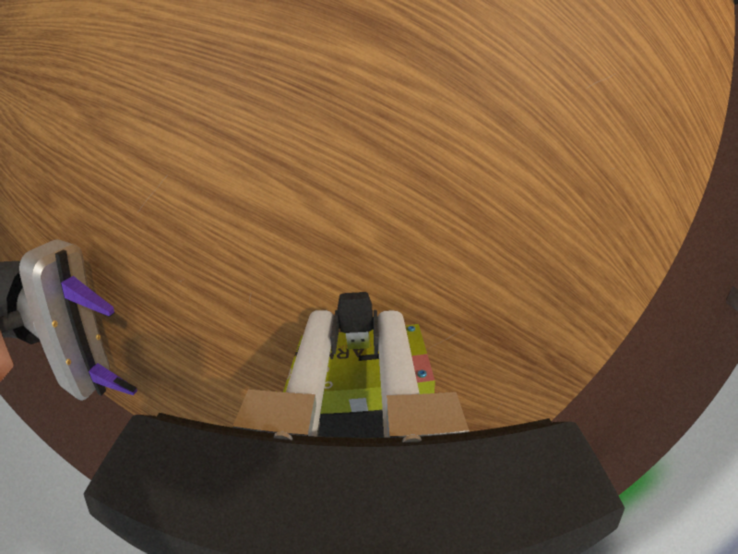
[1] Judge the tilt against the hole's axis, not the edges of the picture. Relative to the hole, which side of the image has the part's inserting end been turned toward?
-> Left
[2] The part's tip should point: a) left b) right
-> b
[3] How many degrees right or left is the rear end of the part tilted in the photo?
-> 3° right.
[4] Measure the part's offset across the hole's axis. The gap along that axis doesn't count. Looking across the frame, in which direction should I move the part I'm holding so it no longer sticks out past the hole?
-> To the right.
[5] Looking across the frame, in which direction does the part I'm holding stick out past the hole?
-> To the left.
